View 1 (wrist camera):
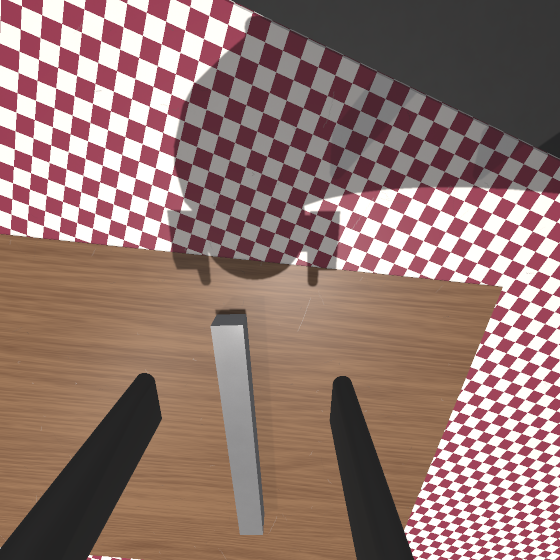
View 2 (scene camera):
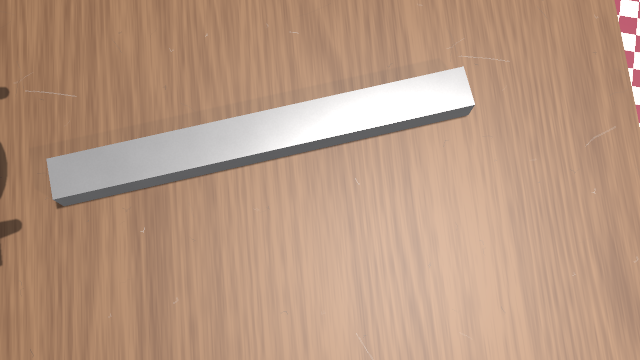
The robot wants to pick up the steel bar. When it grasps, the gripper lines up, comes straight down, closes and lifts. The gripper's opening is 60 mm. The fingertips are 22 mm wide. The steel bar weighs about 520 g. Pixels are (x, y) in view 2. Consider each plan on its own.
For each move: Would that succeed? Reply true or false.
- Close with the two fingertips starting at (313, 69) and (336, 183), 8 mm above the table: true
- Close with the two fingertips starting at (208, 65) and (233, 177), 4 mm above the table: true
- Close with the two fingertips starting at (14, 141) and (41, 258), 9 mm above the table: false
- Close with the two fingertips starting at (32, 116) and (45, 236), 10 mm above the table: false
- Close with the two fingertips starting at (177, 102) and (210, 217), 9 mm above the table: true
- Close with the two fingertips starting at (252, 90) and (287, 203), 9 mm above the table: true
